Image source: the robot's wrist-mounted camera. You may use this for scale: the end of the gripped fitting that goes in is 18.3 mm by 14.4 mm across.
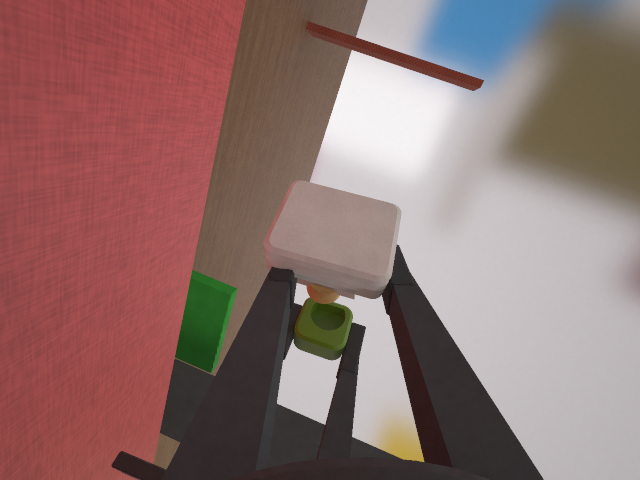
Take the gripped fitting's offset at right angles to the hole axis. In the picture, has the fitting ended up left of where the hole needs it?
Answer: Yes

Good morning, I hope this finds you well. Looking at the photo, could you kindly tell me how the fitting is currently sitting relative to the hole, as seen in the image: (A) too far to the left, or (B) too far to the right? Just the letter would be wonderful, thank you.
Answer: A

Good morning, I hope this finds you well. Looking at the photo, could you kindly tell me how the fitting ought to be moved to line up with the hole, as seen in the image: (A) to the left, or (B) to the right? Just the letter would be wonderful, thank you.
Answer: B

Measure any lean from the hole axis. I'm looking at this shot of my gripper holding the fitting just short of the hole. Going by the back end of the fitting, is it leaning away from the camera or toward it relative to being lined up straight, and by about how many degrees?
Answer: Toward the camera, 5°

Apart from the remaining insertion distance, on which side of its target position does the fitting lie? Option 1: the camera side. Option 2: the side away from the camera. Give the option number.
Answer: 1

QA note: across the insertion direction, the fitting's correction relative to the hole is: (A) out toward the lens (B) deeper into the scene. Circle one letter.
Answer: B
